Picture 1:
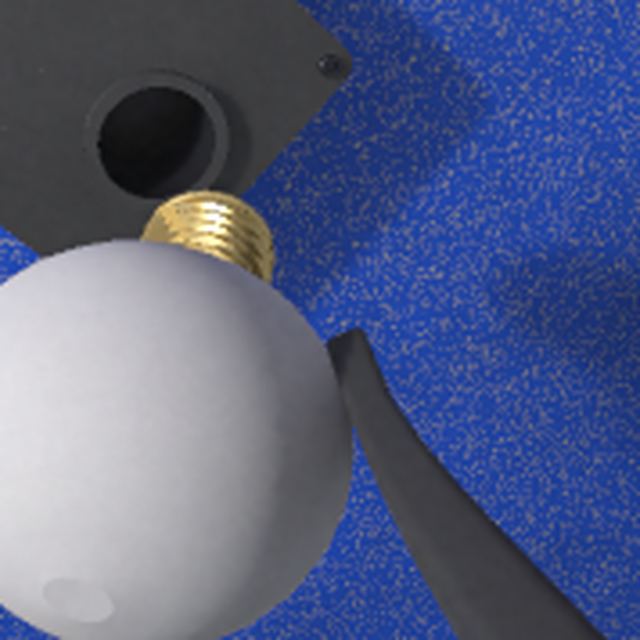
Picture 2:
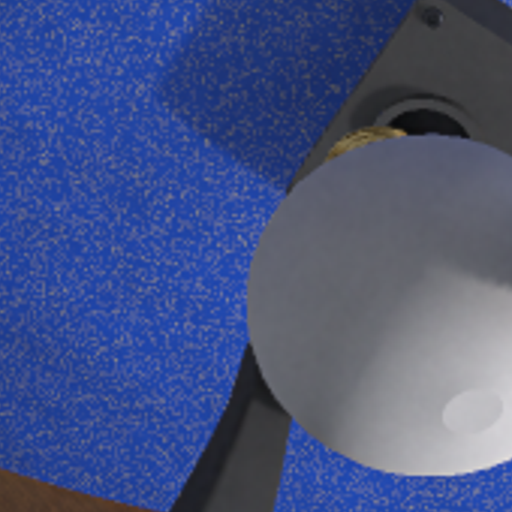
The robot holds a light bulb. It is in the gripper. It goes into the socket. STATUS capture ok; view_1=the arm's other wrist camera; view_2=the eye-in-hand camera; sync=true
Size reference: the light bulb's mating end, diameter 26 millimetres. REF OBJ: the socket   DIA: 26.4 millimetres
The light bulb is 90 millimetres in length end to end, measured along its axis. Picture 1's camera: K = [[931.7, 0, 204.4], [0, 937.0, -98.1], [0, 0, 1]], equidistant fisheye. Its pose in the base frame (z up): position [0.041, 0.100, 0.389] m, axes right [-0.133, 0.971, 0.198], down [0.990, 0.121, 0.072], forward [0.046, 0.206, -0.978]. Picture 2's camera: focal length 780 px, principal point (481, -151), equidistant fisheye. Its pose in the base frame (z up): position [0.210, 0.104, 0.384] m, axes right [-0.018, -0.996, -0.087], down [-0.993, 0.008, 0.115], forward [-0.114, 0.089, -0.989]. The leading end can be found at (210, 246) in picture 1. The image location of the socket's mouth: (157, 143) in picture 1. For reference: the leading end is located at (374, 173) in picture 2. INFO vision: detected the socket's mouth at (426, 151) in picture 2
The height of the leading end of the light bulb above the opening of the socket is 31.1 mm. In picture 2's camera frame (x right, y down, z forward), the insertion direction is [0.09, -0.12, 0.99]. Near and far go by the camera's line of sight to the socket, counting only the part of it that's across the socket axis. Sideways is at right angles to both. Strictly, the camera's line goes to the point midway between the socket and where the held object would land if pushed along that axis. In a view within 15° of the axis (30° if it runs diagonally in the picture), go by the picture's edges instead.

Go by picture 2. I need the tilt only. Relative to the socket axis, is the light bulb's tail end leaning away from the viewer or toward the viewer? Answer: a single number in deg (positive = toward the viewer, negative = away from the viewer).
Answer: 14
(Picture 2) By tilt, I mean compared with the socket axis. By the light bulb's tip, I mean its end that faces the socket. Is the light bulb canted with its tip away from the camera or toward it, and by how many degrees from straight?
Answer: Tip away from the camera, 14°
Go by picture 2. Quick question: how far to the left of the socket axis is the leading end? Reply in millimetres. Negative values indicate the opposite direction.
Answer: 10
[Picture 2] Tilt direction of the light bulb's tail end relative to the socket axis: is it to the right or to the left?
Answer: right
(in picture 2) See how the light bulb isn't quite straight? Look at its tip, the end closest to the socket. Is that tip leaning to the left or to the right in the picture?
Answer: Left
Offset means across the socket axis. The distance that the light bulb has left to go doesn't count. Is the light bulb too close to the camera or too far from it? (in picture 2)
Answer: Too close
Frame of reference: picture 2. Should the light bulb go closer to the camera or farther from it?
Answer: Farther
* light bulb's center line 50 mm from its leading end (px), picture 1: (153, 403)
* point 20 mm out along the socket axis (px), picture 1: (172, 175)
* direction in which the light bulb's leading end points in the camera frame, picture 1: [0.17, -0.14, 0.97]
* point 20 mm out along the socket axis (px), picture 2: (414, 187)
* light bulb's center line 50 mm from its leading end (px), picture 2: (415, 276)
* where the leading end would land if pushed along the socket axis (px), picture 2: (398, 117)
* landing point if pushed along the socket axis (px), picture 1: (182, 188)
